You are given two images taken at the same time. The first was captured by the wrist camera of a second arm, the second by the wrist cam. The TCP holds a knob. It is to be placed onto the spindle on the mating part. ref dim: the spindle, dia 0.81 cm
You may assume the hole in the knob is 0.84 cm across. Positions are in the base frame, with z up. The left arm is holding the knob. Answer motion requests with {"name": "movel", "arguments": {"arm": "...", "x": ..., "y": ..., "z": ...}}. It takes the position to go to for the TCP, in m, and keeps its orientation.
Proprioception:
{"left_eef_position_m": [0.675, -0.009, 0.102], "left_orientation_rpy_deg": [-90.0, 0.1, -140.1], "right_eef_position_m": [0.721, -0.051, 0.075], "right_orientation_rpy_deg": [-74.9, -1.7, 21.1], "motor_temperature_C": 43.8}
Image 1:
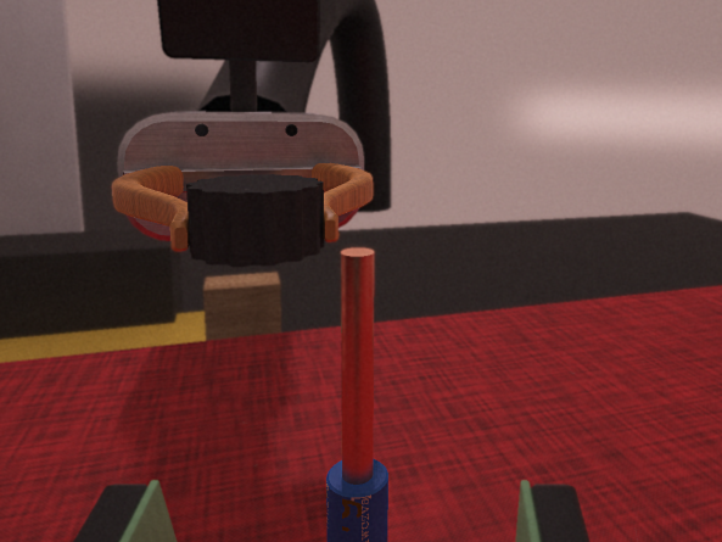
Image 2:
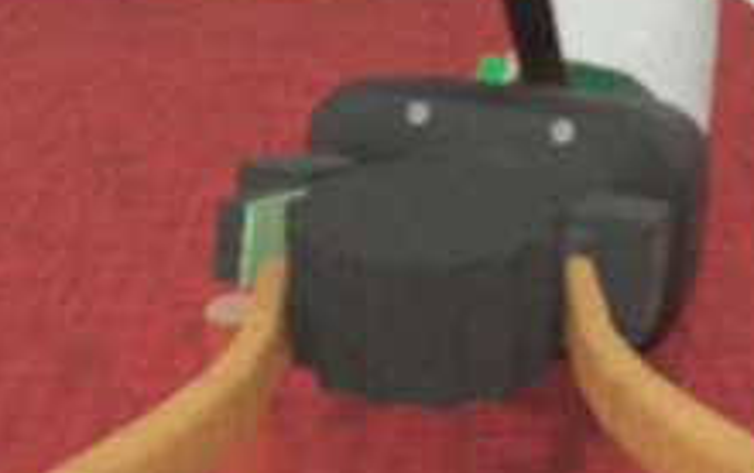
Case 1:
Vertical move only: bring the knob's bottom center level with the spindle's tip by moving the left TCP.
{"name": "movel", "arguments": {"arm": "left", "x": 0.675, "y": -0.009, "z": 0.102}}
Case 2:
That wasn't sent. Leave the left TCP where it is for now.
{"name": "movel", "arguments": {"arm": "left", "x": 0.675, "y": -0.009, "z": 0.102}}
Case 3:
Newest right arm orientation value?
[-74.9, -1.7, 21.1]
